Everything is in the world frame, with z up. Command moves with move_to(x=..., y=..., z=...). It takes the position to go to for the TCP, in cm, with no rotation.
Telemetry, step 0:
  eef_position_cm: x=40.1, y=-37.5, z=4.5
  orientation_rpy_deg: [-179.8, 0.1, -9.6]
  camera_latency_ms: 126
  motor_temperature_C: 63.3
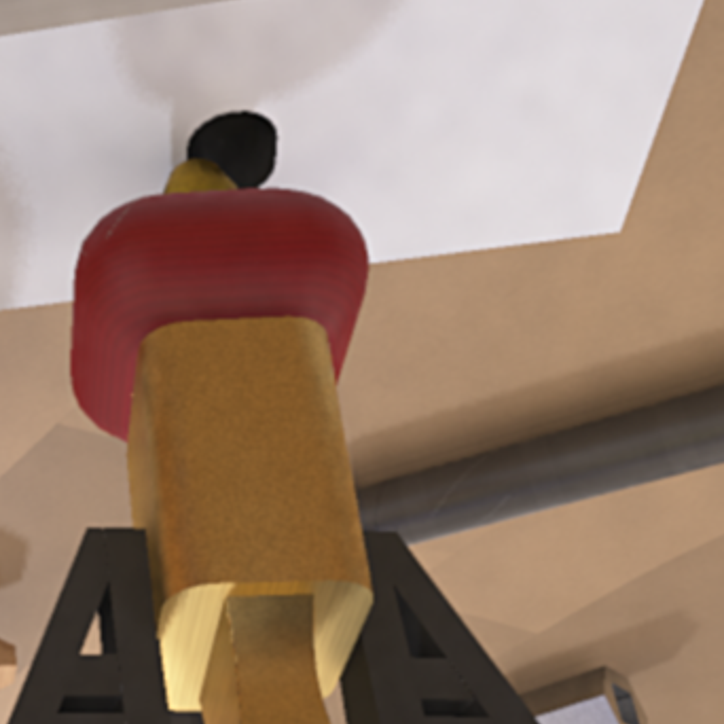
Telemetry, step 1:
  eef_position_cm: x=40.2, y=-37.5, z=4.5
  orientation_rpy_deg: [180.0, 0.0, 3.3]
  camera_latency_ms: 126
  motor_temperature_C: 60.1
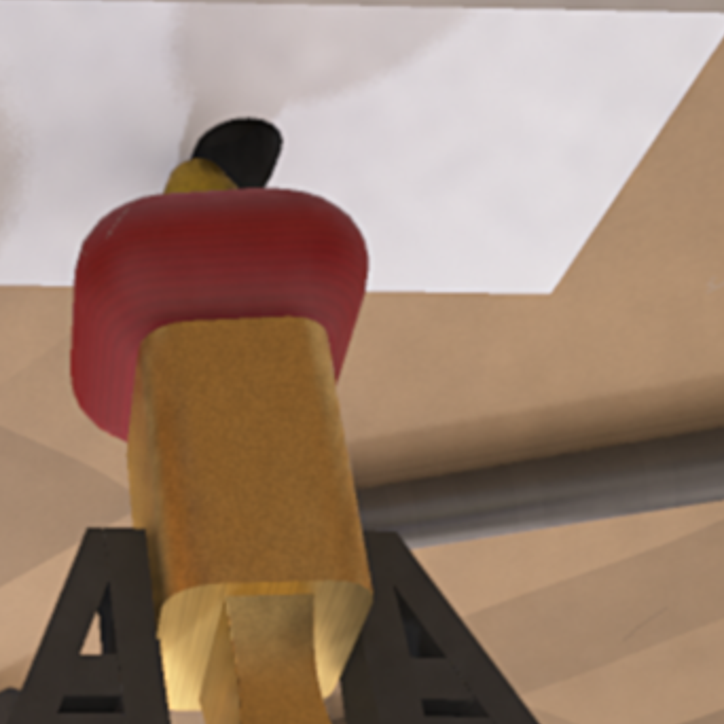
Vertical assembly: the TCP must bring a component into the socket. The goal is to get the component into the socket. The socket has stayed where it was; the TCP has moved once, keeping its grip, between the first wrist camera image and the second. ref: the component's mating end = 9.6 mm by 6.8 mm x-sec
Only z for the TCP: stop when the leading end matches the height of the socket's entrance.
move_to(x=40.2, y=-37.5, z=4.4)
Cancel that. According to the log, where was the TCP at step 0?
x=40.1, y=-37.5, z=4.5
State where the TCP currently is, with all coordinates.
x=40.2, y=-37.5, z=4.5
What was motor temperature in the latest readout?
60.1 C
